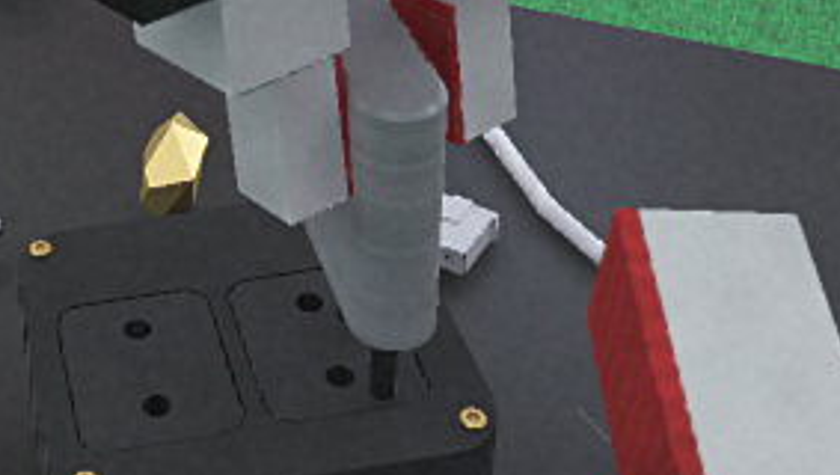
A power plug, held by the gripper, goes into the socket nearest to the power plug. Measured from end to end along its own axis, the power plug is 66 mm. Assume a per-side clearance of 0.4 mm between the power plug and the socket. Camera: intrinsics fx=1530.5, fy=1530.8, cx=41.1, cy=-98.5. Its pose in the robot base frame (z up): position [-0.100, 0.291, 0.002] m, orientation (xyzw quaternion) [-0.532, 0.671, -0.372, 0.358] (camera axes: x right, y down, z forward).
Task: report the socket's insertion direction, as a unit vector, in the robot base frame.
[0.00, 0.00, -1.00]
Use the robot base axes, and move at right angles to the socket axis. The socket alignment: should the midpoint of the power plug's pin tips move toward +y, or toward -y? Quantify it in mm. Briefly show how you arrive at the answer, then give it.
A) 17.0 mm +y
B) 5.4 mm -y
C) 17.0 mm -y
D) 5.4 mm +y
Move to the right ≈ -7.2 mm, along [-0.35, -0.94, 0.00]
Move further from the camera ≈ 4.0 mm, along [0.94, -0.35, 0.00]
y: -7.2 × -0.94 + 4.0 × -0.35 = 5.4 mm
=> D
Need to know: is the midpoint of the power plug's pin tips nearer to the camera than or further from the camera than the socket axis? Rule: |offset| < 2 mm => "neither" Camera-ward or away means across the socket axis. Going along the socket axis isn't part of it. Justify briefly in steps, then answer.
Leading end at [365, 354], socket at [324, 338]
Gap along the axis ≈ 0.7 mm
Pushed straight in, it lands at [365, 357]
Its miss has a component of 16.1 px nearer to the camera
Scale that way ≈ 4.03 px/mm
Offset = 16.1 / 4.03 = 4.0 mm
=> Nearer
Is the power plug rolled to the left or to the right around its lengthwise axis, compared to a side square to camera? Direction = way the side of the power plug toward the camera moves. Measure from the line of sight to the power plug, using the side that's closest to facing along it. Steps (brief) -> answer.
Across its leading end, its midline runs from [353, 356] to [376, 352]
Square to the camera, that would run from [353, 353] to [377, 355]
So it's rolled about 19° to the right
=> Right
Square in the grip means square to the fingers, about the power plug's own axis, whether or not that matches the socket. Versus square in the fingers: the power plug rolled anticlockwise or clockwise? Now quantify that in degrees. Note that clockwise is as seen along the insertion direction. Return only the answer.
22 deg clockwise
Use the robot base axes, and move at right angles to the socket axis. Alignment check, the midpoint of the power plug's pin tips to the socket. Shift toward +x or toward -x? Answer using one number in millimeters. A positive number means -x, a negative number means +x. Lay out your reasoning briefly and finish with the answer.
Move to the right ≈ -7.2 mm, along [-0.35, -0.94, 0.00]
Move further from the camera ≈ 4.0 mm, along [0.94, -0.35, 0.00]
x: -7.2 × -0.35 + 4.0 × 0.94 = 6.3 mm
=> -6.3
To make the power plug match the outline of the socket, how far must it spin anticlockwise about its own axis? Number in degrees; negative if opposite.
0
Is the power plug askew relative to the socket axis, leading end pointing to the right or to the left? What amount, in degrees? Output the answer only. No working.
0 deg
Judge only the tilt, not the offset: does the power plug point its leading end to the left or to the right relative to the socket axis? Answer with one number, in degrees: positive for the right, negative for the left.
0
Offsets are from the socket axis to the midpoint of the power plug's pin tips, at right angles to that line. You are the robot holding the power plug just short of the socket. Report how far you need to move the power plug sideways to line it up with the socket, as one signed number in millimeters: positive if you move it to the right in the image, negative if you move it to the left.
-7.2 mm
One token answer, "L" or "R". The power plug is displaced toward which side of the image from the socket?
R
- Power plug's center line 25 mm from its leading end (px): [367, 245]
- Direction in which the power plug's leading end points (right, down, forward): [0.08, 0.88, 0.47]
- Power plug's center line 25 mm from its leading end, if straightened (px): [367, 245]
